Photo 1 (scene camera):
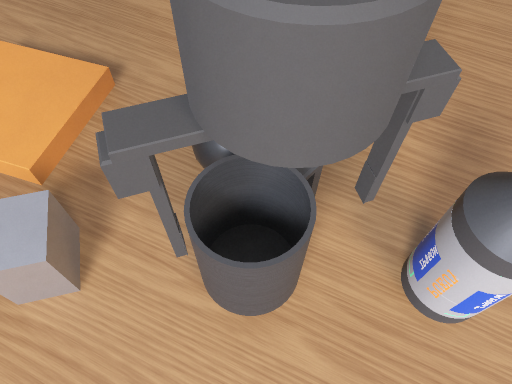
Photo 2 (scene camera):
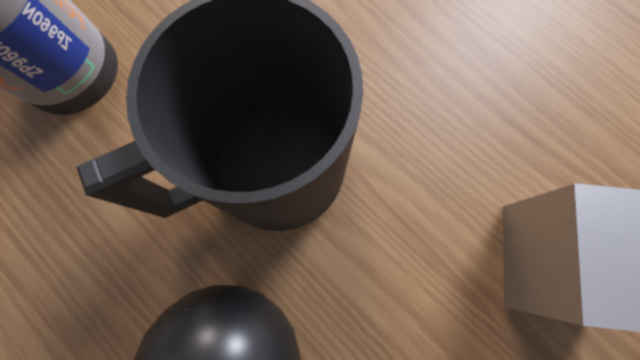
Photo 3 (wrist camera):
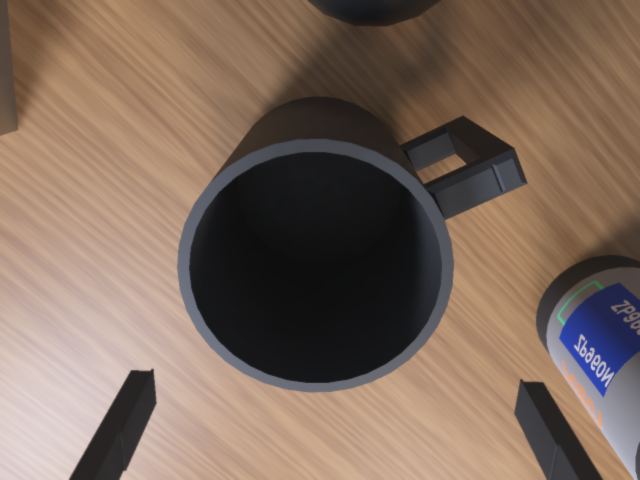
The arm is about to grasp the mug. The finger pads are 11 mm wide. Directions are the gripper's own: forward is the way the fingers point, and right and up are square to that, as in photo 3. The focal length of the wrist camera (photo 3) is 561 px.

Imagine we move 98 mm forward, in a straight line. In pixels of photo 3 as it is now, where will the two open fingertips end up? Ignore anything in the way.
(219, 251) and (445, 258)

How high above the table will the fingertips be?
24 mm

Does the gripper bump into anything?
No

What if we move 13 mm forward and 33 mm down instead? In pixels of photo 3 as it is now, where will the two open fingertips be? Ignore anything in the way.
(175, 447) and (487, 456)

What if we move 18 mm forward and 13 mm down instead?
(175, 384) and (492, 393)
